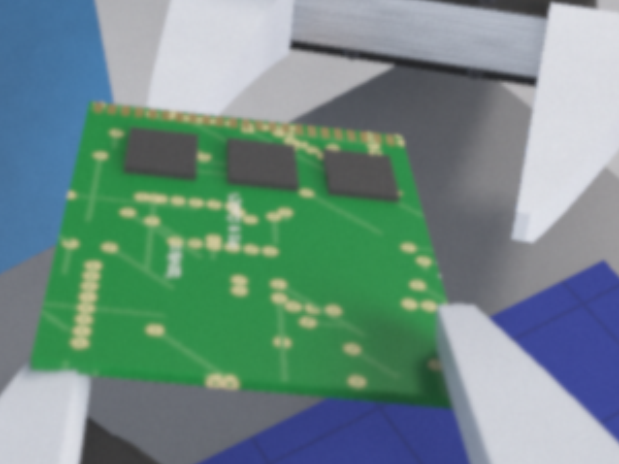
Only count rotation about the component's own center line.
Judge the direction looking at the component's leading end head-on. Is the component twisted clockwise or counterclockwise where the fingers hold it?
counterclockwise
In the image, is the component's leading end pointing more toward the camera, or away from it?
away
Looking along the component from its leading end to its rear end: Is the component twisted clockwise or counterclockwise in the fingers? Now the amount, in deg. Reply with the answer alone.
counterclockwise, 11°
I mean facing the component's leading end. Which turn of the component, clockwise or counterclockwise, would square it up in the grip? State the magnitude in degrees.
clockwise, 11°
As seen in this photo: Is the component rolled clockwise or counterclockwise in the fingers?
clockwise
